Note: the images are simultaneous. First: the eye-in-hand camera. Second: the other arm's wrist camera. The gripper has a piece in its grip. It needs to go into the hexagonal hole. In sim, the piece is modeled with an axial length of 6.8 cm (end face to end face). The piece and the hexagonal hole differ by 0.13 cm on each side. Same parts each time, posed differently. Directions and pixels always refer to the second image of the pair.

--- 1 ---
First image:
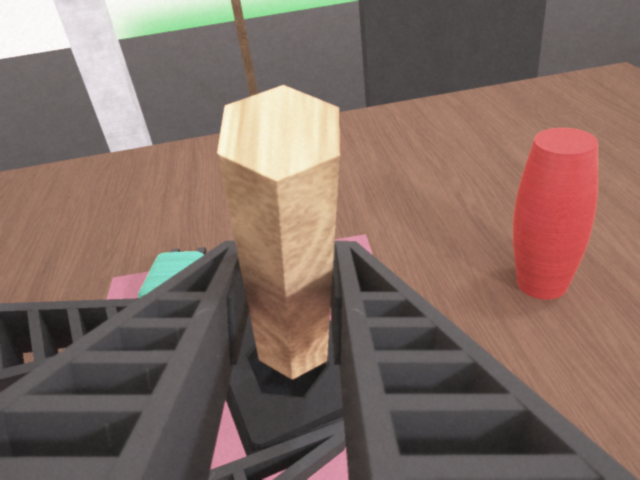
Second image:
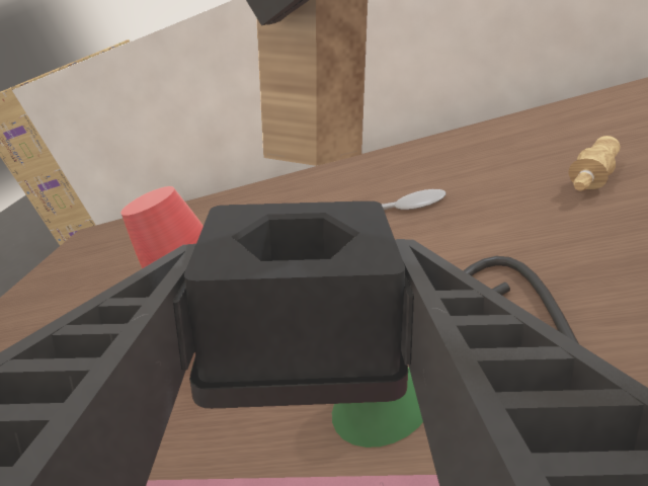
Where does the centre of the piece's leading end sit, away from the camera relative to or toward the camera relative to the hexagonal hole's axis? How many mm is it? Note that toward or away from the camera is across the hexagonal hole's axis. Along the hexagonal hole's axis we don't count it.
Away, 1 mm

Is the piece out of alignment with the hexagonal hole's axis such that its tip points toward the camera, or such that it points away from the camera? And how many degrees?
Away, 3 degrees

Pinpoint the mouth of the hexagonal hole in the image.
(295, 234)

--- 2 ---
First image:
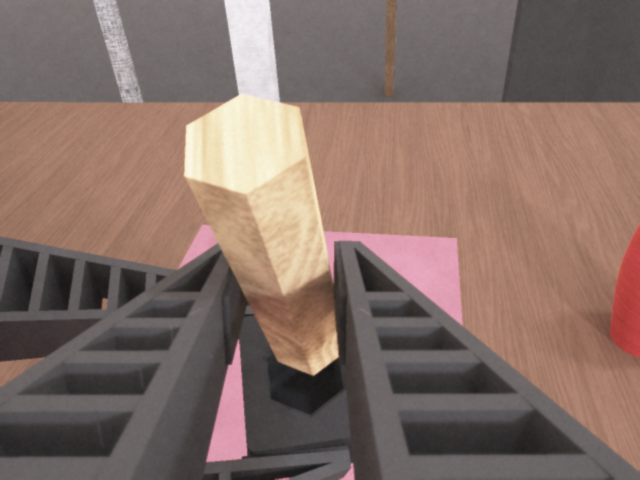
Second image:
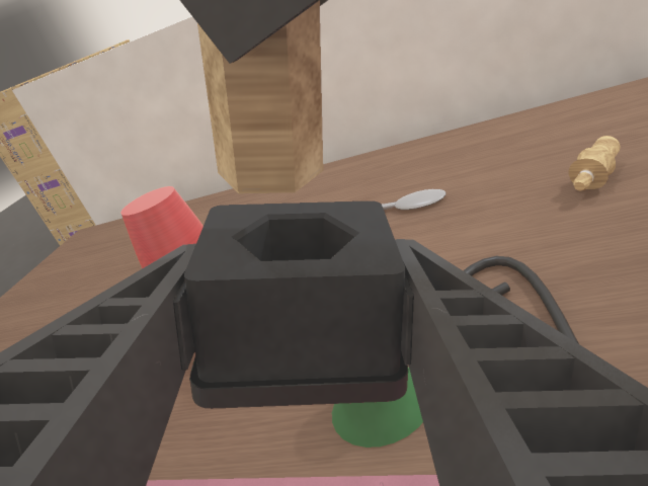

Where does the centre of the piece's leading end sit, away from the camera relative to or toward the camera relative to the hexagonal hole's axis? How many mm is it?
Away, 2 mm

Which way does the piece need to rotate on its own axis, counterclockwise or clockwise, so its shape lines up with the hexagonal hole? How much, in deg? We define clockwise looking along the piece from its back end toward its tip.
Counterclockwise, 2 degrees

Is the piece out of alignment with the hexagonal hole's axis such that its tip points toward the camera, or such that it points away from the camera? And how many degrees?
Away, 7 degrees

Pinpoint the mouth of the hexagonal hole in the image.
(295, 234)

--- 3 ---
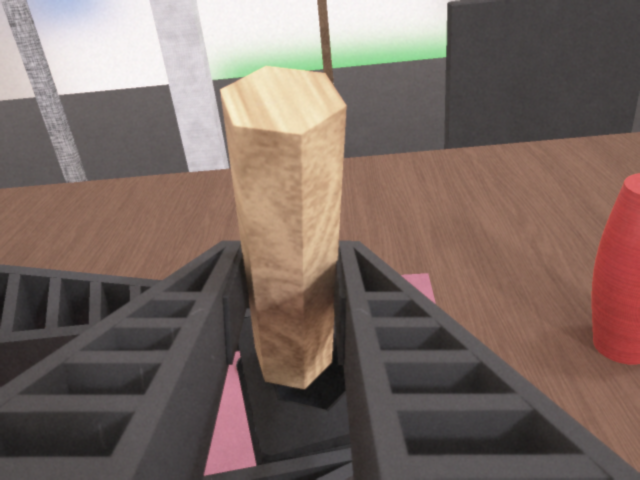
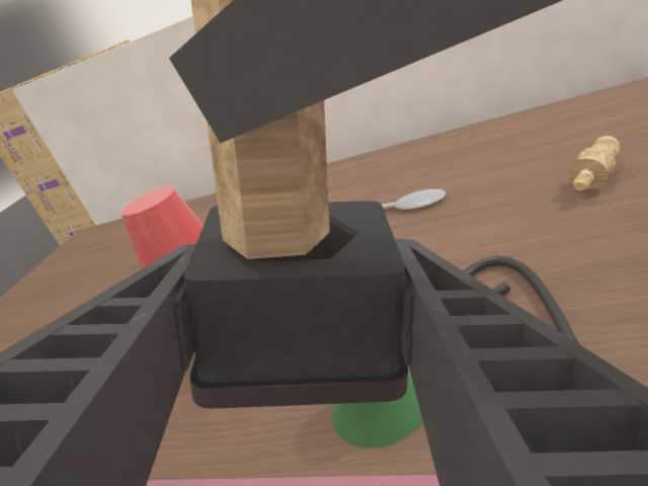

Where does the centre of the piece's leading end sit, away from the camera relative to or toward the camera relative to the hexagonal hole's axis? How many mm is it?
Toward, 4 mm

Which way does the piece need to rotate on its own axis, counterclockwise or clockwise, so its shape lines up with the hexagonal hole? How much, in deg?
Clockwise, 3 degrees

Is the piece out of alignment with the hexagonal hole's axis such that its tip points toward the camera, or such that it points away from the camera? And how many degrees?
0 degrees

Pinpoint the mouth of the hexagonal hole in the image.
(295, 234)

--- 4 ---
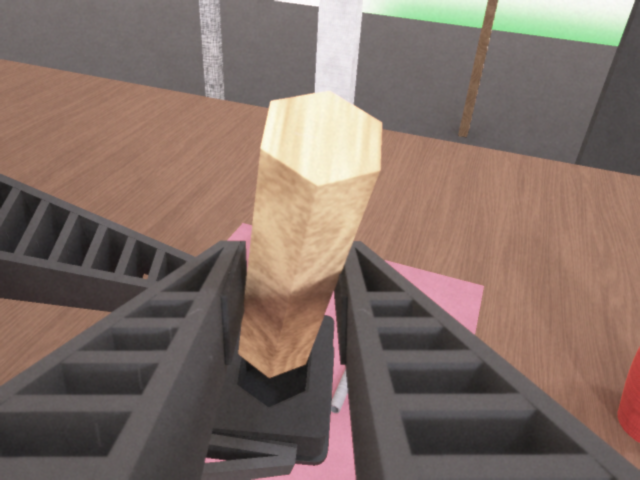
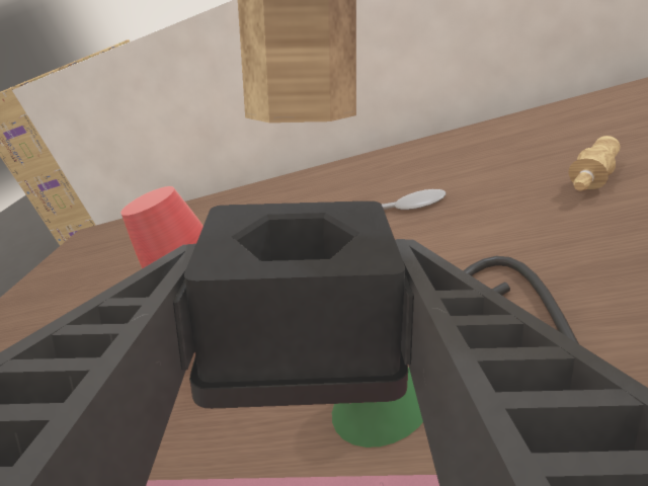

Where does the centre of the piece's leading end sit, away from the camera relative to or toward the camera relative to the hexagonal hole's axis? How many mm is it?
Away, 1 mm

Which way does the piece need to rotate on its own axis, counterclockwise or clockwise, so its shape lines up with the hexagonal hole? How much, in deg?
Counterclockwise, 1 degree

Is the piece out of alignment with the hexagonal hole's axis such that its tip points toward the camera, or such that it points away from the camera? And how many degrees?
Toward, 6 degrees

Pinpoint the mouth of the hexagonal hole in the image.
(295, 234)

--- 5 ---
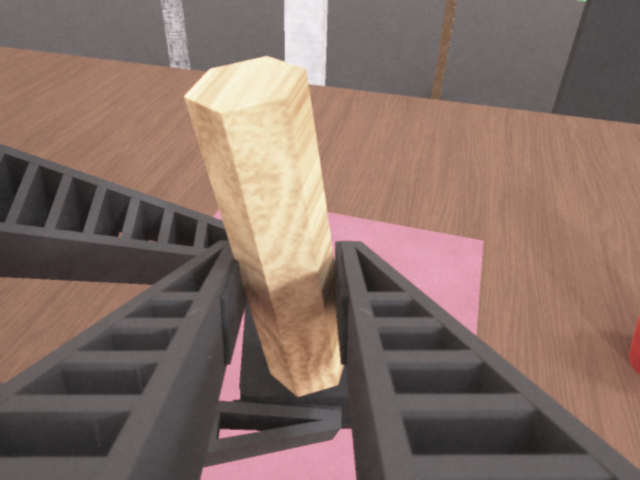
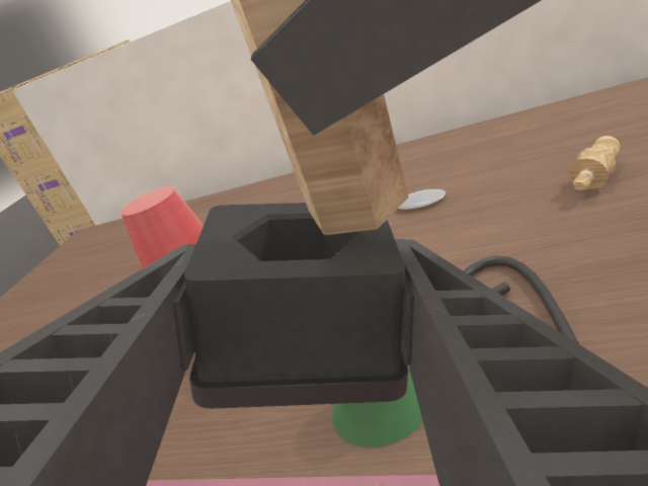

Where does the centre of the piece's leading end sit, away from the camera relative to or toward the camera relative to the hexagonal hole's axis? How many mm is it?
Away, 1 mm

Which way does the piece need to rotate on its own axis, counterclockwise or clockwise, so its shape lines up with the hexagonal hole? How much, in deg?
Counterclockwise, 15 degrees

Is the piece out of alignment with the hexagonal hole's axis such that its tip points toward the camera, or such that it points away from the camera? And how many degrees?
Away, 11 degrees

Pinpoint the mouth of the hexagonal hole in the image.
(295, 234)
